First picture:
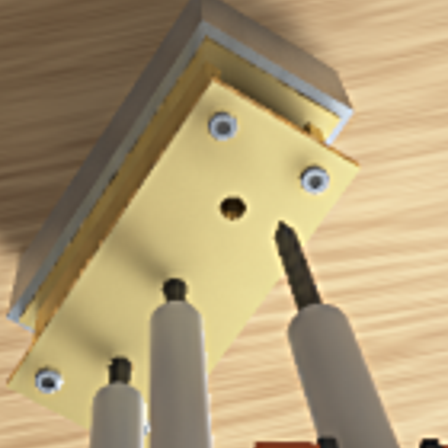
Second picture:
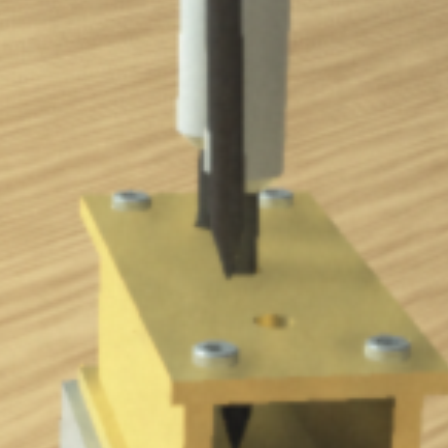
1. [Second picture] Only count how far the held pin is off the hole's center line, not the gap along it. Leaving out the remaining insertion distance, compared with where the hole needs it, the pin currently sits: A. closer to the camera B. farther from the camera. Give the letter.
A
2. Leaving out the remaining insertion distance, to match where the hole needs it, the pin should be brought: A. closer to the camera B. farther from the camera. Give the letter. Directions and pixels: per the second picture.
B
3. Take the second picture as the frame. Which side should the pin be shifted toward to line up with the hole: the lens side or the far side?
the far side
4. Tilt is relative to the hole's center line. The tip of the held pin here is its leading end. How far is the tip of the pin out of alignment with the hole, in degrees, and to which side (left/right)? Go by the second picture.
3 degrees, right
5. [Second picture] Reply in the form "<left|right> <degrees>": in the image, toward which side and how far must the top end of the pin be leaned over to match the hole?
right 3
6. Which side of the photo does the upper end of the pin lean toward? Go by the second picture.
The left.
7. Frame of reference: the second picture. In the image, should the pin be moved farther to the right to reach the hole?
Yes
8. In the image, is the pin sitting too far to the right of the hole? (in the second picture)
No
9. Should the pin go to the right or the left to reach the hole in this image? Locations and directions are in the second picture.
The right
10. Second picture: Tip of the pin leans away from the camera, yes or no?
Yes
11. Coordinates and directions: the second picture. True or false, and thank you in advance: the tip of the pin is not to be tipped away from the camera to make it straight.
True
